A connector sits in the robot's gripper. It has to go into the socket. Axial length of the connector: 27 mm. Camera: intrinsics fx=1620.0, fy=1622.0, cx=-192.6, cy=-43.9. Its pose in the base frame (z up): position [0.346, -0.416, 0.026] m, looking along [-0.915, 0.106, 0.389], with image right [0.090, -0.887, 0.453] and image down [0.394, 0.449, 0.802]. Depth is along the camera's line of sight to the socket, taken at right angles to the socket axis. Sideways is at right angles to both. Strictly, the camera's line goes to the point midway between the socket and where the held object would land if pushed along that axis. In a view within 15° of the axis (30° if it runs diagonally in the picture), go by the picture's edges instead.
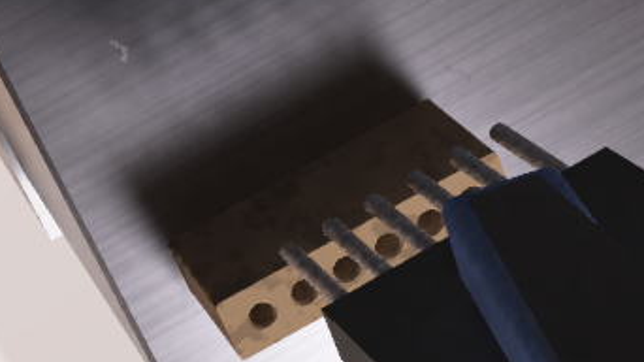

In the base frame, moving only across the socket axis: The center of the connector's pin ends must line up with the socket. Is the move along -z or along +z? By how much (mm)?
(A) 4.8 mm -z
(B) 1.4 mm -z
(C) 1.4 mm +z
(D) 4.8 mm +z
D

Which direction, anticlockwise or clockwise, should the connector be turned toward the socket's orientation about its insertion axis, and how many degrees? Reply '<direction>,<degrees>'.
anticlockwise,2

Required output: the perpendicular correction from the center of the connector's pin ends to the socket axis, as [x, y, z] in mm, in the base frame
[0.3, 3.4, 4.8]

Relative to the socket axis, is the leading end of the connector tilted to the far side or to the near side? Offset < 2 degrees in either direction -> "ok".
ok

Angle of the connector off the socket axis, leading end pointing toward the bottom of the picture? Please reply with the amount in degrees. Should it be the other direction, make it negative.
4

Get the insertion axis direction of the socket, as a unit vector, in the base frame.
[-0.99, 0.10, 0.00]

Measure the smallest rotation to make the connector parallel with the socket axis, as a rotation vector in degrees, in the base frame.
[0, 0, 4]

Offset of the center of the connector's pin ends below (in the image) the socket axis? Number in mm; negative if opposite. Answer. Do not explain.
-4.7

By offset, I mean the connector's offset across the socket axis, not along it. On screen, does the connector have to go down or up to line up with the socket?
Down
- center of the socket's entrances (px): [367, 257]
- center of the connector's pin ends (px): [393, 190]
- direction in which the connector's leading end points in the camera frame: [-0.23, -0.31, 0.92]
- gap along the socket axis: 0.8 mm
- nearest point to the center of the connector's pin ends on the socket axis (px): [372, 262]
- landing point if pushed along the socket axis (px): [388, 185]
